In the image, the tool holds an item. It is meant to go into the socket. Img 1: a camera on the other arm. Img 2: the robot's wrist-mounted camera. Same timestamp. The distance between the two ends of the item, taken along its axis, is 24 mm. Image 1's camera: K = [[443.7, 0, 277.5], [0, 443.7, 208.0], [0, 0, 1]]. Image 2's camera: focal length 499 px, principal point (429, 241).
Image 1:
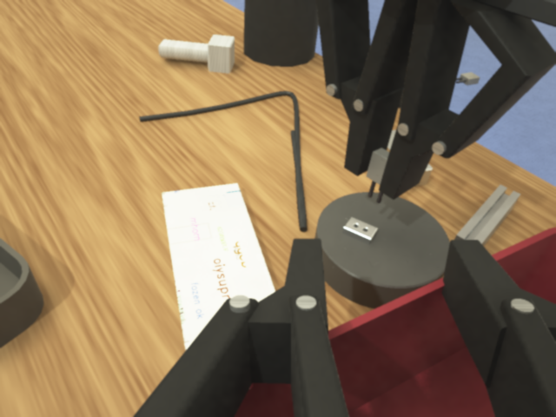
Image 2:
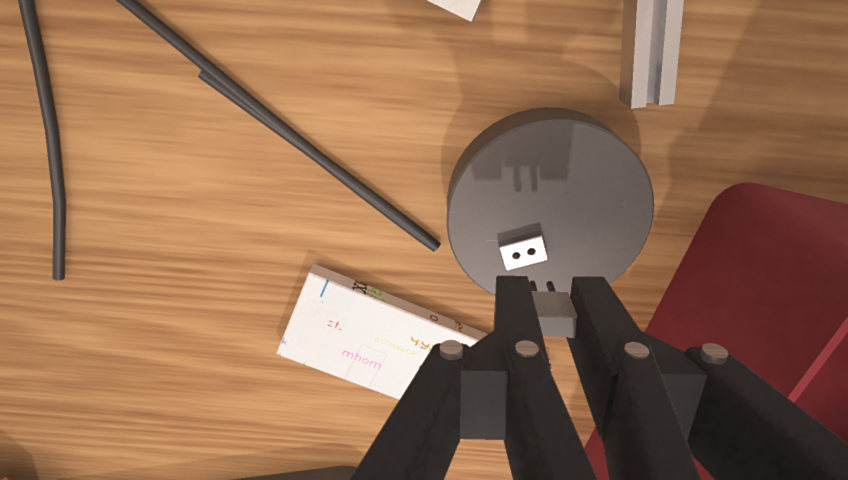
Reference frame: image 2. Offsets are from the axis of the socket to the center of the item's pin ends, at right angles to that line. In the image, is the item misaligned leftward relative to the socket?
No
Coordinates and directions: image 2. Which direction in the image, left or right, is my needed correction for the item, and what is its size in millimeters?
Left, 3 mm
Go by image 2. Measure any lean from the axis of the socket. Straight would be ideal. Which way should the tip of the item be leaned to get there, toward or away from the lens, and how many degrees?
Toward the lens, 5°
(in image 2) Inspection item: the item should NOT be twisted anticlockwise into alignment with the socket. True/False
False
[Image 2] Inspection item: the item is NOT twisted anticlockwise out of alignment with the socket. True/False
True
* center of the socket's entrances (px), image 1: (360, 227)
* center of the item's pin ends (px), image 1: (374, 199)
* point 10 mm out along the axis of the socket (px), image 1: (364, 212)
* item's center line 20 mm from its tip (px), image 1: (385, 162)
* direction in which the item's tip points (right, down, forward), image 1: [-0.11, 0.79, 0.60]
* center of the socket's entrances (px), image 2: (523, 253)
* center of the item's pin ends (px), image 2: (540, 283)
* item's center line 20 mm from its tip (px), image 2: (551, 319)
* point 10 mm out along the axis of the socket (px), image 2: (527, 269)
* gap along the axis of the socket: 20 mm
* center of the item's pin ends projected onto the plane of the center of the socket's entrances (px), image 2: (531, 251)
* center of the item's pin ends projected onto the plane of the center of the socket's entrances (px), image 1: (365, 229)
